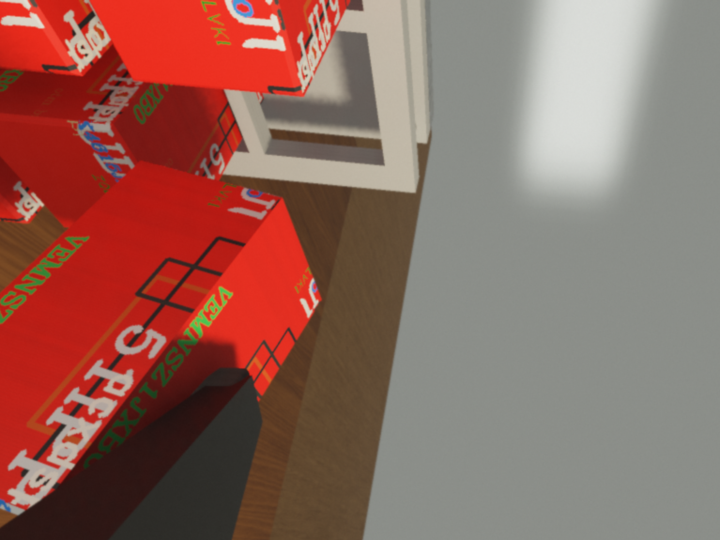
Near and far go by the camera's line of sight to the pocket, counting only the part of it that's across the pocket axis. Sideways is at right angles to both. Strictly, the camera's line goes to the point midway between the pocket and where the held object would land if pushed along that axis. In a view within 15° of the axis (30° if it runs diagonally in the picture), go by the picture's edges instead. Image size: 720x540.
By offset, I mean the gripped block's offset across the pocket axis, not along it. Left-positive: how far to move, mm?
-1 mm
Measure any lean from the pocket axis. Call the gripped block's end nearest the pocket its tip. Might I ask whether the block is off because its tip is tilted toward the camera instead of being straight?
Yes
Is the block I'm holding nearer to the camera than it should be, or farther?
It's farther than it should be.
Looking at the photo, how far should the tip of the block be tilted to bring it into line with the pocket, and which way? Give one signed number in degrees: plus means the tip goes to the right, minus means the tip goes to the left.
-10°
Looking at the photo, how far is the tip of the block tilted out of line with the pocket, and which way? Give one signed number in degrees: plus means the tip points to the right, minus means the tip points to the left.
10°
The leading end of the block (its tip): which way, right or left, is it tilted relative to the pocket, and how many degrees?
Right, 10°
